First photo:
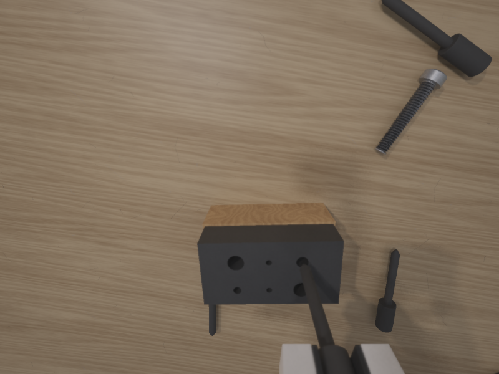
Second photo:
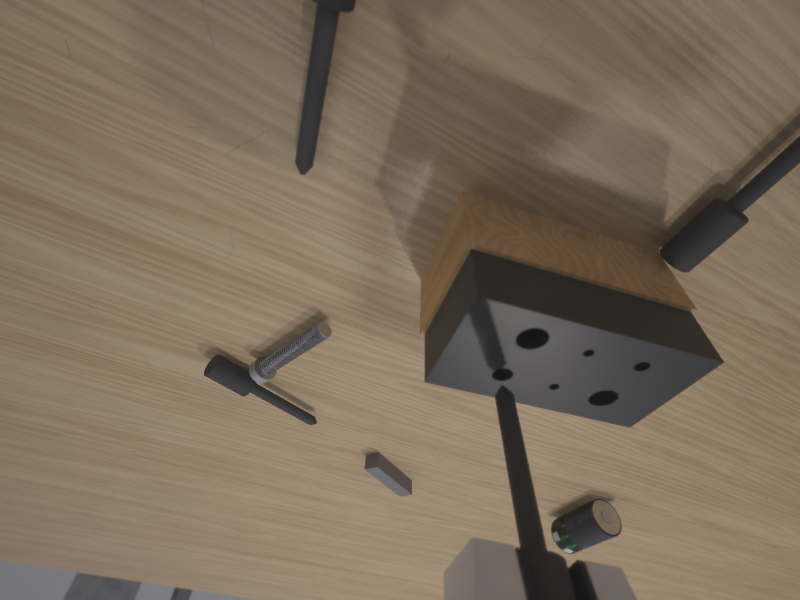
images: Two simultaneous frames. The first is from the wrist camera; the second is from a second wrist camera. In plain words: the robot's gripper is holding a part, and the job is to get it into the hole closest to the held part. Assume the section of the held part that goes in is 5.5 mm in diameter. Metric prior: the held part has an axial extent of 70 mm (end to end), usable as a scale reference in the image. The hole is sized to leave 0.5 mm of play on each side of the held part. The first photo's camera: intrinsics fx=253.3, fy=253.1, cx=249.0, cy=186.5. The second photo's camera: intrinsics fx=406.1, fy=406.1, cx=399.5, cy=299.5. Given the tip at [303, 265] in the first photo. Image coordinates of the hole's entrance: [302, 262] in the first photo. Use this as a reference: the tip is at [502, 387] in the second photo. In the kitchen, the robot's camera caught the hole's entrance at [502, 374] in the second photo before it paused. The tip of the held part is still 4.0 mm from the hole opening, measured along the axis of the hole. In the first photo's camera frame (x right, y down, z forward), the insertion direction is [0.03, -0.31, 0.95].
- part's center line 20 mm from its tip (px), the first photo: [312, 295]
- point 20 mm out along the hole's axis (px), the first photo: [309, 288]
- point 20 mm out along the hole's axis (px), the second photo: [512, 435]
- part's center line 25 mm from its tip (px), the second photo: [517, 465]
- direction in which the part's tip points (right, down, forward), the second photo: [0.05, -0.62, 0.78]
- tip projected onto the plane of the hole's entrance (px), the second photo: [500, 376]
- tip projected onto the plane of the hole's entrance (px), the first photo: [302, 260]
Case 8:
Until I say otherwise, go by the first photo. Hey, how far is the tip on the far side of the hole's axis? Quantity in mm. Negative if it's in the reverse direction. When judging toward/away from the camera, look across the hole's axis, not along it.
-0.9
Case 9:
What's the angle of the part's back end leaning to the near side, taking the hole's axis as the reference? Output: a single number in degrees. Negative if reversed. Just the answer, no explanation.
-5
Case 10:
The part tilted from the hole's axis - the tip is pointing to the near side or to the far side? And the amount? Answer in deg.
near side, 5°
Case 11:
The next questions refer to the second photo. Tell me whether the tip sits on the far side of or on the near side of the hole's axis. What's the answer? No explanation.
far side
